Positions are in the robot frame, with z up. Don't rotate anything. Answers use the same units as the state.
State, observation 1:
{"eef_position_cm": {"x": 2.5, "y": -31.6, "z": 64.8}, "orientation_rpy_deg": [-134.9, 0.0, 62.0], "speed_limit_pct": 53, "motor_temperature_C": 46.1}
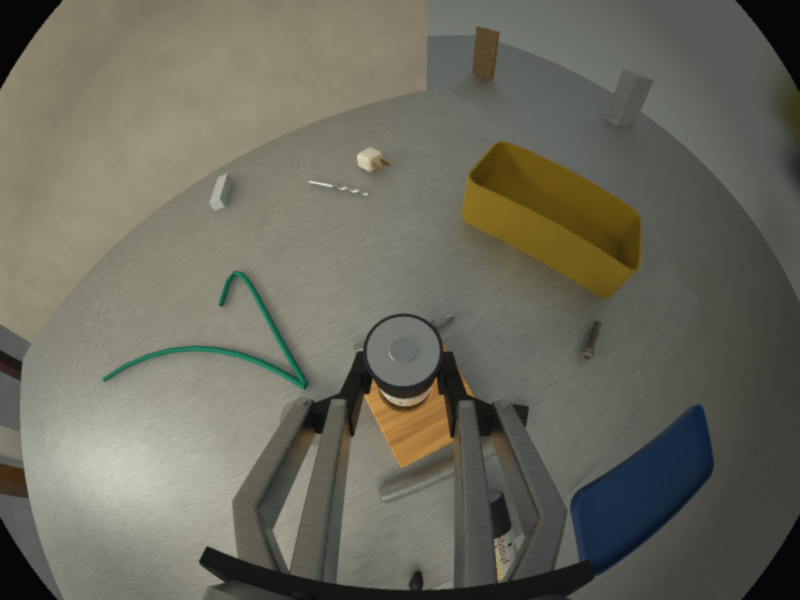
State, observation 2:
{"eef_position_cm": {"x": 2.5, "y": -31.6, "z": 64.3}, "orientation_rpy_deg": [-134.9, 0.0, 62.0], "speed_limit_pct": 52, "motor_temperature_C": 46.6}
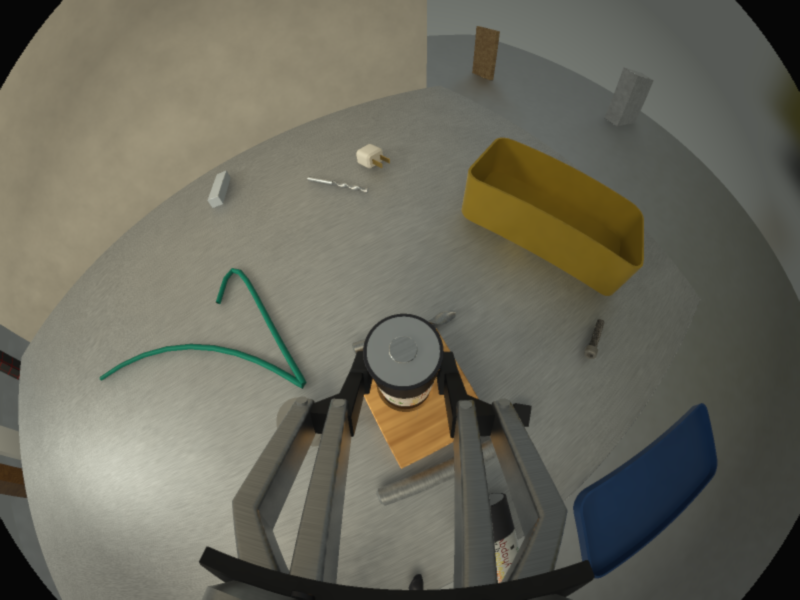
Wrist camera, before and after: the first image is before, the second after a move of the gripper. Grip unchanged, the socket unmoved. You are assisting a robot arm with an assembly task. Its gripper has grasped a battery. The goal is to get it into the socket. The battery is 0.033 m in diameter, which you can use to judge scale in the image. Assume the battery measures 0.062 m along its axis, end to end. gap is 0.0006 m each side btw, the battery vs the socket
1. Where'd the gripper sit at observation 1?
{"x": 2.5, "y": -31.6, "z": 64.8}
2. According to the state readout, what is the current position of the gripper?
{"x": 2.5, "y": -31.6, "z": 64.3}
